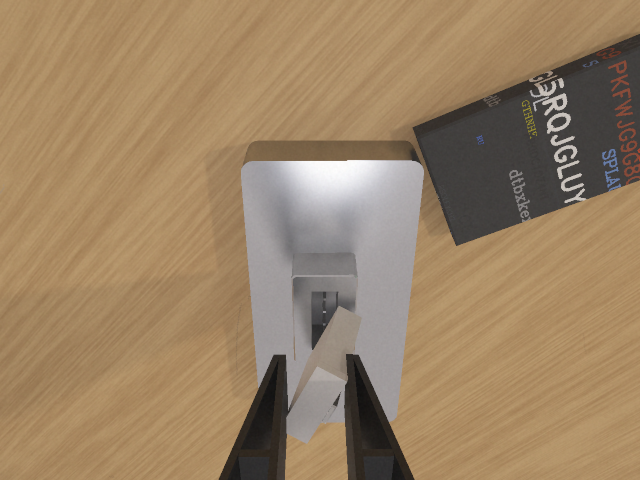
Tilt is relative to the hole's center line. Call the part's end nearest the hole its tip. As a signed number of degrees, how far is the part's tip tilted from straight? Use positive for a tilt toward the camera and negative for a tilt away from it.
-7°
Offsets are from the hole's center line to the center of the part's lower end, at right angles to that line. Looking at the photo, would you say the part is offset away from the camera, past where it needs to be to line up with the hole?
Yes
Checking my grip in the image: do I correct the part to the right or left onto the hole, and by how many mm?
Left, 2 mm
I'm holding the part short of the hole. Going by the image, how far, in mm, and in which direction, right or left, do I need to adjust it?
2 mm, left
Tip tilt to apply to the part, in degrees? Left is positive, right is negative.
+12°
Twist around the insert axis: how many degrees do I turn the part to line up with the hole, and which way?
24°, counterclockwise
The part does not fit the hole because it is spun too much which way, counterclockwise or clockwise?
clockwise
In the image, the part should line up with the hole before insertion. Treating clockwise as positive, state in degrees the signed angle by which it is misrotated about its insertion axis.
+24°
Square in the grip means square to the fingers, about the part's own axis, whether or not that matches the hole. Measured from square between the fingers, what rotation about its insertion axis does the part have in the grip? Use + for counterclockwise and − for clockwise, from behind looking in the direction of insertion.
-25°
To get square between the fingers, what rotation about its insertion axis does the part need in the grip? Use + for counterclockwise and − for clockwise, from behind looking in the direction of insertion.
25°
